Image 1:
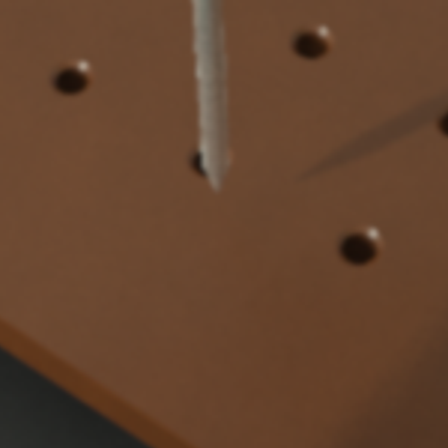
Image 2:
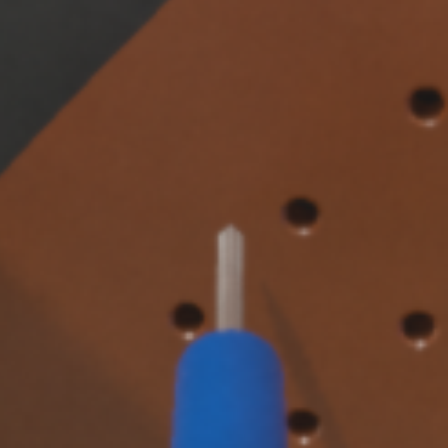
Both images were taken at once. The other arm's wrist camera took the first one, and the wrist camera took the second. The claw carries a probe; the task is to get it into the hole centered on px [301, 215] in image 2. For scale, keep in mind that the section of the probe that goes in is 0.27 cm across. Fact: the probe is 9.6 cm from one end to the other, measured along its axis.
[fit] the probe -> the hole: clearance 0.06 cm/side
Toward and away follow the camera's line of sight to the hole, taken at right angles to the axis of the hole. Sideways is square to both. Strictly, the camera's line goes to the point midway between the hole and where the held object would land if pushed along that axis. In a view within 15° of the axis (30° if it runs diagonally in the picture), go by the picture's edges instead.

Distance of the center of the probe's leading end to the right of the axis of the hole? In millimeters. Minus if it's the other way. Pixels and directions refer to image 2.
-7
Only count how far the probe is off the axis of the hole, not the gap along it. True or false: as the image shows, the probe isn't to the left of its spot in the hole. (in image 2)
False
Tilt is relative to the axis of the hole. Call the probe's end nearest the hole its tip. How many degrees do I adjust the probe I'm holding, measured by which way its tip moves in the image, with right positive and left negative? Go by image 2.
9.2°
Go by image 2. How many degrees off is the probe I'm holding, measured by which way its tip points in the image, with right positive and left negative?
-9.2°
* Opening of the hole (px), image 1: (210, 158)
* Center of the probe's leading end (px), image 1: (217, 190)
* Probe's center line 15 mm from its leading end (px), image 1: (212, 88)
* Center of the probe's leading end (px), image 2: (230, 226)
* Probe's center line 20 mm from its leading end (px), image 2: (230, 298)
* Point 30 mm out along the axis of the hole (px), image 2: (263, 316)
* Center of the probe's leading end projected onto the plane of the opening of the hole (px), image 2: (237, 212)
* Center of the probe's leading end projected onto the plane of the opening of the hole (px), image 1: (219, 214)
